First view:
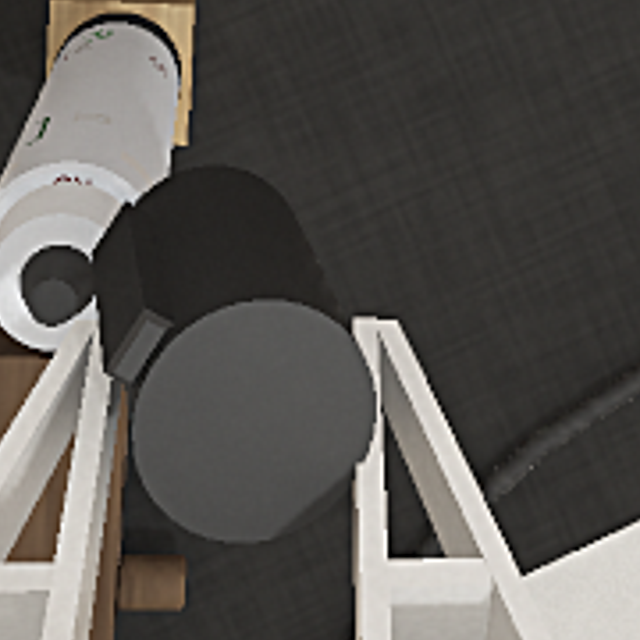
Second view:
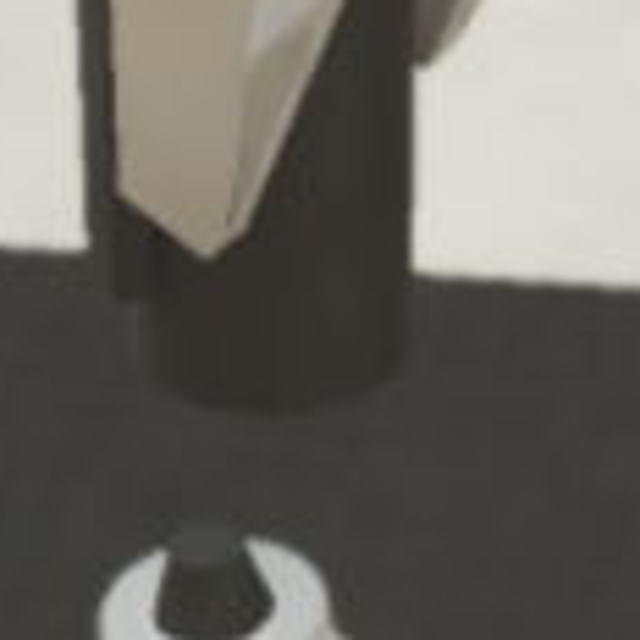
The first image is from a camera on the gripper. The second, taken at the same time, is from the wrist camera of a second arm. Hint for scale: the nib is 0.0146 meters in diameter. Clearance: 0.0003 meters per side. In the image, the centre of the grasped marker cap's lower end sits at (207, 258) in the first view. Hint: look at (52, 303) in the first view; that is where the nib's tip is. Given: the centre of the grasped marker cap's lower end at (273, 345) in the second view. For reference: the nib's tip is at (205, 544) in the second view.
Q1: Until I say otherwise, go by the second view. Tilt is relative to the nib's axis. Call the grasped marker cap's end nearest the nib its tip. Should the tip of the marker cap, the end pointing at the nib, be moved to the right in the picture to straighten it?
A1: Yes
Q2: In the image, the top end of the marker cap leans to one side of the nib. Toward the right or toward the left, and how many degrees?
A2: Toward the right, 4.8°
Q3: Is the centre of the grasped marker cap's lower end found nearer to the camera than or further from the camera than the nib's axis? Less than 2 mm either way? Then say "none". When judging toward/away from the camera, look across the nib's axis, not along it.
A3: further
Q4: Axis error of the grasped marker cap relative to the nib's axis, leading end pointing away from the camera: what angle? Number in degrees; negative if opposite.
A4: -5.2
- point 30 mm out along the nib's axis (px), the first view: (4, 470)
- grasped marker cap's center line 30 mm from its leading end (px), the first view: (255, 415)
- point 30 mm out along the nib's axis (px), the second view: (151, 111)
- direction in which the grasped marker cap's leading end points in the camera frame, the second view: [-0.06, 0.87, 0.49]
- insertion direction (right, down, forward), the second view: [0.00, 0.82, 0.58]
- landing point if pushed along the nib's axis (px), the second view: (278, 395)
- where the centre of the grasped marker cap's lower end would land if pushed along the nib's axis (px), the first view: (208, 243)
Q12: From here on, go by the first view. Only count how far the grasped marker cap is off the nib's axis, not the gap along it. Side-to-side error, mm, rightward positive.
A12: 13.1 mm
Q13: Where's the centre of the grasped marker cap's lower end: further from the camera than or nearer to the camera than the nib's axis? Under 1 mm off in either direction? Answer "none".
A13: nearer
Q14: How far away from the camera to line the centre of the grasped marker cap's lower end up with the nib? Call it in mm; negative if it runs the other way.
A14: 7.2
